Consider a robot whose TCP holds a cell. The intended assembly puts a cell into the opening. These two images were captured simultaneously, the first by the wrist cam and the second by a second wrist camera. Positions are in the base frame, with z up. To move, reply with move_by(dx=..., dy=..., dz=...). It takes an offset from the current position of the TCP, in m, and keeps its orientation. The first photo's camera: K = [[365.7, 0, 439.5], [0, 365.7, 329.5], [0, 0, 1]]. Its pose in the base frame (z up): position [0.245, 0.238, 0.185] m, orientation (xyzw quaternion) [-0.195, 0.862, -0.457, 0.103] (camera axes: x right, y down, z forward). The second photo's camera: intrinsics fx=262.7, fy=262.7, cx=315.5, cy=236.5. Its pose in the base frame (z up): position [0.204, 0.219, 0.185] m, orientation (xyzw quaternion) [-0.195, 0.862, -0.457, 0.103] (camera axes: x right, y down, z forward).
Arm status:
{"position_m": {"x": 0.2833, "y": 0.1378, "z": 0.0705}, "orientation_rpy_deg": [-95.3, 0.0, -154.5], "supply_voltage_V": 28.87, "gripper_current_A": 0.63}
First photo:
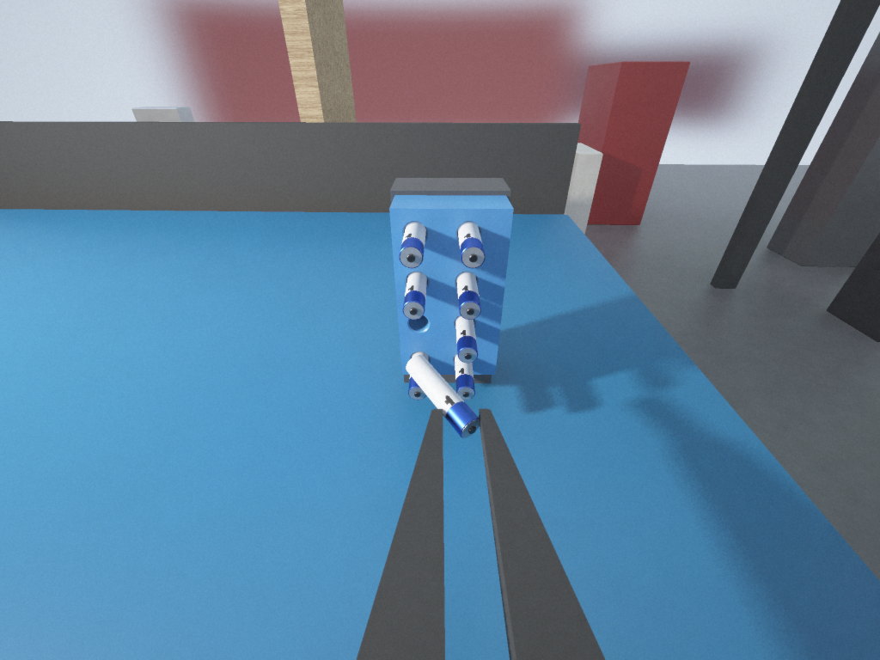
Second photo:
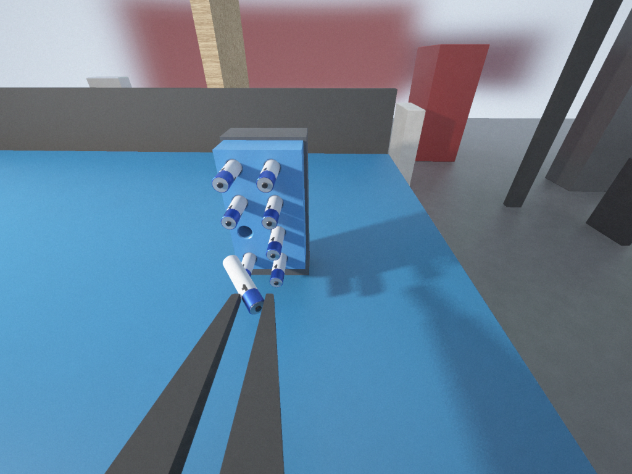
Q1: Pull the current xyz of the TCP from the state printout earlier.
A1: {"x": 0.2833, "y": 0.1378, "z": 0.0705}
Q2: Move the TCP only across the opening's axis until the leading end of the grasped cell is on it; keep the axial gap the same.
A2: move_by(dx=0.0006, dy=0.0003, dz=-0.0049)
